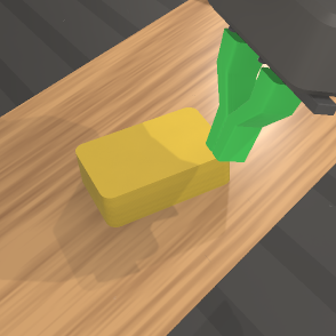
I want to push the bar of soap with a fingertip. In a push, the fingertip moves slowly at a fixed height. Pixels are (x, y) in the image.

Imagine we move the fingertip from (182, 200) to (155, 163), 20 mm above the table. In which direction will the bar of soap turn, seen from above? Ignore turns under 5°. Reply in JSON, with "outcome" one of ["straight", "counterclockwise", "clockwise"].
{"outcome": "straight"}
